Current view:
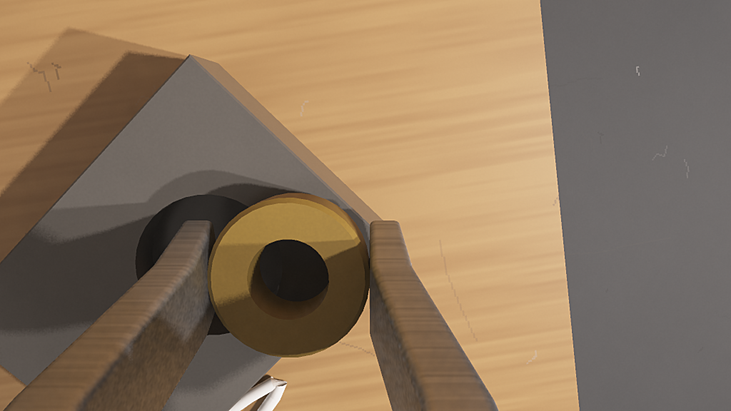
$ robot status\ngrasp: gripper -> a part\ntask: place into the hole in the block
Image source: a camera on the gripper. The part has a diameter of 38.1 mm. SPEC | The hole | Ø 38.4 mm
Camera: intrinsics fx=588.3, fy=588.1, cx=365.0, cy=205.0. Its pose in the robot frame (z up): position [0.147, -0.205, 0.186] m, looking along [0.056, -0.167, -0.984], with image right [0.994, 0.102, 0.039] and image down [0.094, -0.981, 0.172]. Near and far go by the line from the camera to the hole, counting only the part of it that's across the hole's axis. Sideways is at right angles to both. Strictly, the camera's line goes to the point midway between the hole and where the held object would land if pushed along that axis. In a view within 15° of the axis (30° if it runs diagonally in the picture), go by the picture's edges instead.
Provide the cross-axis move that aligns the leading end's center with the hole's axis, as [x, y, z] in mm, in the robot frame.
[-22.9, -3.0, 0.0]
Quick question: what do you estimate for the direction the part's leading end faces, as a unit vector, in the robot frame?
[0.05, -0.07, -1.00]
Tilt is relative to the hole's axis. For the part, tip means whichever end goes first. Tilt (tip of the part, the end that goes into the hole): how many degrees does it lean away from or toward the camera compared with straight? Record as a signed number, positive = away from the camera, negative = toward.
3°
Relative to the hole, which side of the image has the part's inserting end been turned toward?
Right
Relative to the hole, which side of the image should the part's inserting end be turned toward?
Left
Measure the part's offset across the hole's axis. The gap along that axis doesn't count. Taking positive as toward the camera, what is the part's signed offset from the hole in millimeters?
+11.9 mm
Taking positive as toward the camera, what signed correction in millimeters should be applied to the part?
-11.9 mm
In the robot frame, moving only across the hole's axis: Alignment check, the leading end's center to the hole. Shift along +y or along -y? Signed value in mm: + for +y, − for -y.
-3.0
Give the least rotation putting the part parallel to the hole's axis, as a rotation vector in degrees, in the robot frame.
[4, 3, 0]
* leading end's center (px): x=296, y=265
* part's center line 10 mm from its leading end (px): x=291, y=273
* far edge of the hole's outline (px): x=176, y=326
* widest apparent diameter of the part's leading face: 146 px
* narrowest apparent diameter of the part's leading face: 143 px
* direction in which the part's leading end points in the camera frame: [0.00, -0.09, 1.00]
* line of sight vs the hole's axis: 20 degrees
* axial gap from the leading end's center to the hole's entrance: 2.7 mm
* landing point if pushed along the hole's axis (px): x=297, y=263
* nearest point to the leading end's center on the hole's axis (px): x=207, y=269
